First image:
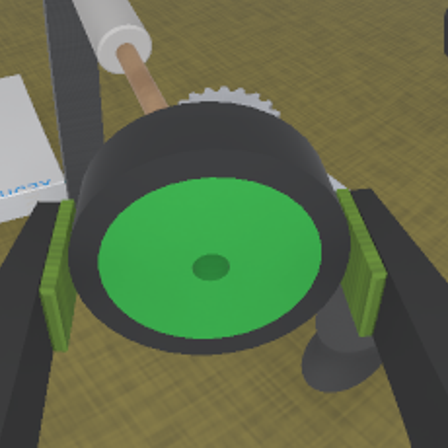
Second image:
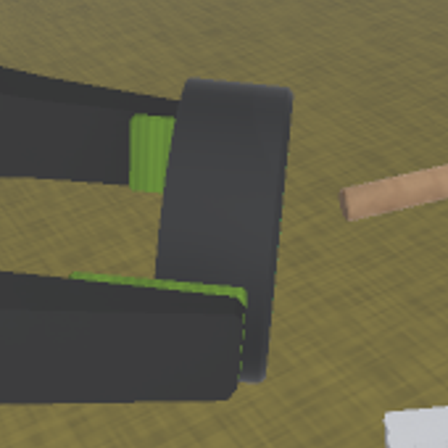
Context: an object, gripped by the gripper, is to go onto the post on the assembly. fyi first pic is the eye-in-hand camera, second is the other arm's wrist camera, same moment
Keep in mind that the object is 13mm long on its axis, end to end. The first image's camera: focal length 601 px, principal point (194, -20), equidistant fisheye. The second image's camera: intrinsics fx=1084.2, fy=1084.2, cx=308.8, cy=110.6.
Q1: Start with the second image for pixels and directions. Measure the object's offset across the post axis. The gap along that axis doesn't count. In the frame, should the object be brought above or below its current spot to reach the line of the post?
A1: Above
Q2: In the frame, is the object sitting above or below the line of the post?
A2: Below
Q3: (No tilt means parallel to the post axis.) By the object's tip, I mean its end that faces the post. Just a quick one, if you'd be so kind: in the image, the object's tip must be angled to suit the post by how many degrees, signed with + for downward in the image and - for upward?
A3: -18.7°
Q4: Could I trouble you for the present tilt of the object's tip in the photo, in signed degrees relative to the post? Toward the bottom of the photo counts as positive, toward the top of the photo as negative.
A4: +18.7°
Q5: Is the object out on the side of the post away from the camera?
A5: Yes
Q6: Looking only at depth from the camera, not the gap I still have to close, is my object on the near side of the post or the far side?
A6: It's on the far side.
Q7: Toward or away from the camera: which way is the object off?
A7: Away from the camera
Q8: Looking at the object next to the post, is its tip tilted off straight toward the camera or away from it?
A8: Its tip is tilted off toward the camera.
